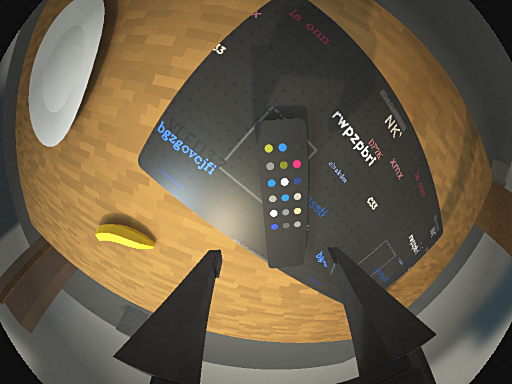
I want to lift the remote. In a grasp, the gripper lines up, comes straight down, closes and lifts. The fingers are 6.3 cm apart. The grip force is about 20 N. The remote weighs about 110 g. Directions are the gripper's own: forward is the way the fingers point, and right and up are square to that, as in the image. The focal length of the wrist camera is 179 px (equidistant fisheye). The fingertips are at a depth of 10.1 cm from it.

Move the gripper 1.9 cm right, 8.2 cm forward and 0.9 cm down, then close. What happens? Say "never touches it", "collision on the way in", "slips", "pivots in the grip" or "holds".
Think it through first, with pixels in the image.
Open fingertips: (255, 205) and (315, 205)
Their height above the table: 1.1 cm
Way in: clear.
The fingers overlap it by 0.7 cm from their tips.
Width at the pads: 4.5 cm
Once gripped, the pads press on it about 5° from head-on.
Weight: about 110 g
Center of mass: (284, 204), 0.1 cm horizontally from the middle of where it's gripped
The pads can hold that.
Answer: holds

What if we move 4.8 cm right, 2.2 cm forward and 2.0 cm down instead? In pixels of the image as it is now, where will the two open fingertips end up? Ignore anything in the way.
(292, 253) and (363, 247)

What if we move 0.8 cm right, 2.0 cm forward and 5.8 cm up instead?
(232, 149) and (340, 152)

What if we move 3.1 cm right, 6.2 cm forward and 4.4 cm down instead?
(267, 245) and (326, 242)

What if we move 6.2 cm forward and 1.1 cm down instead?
(234, 216) and (302, 216)
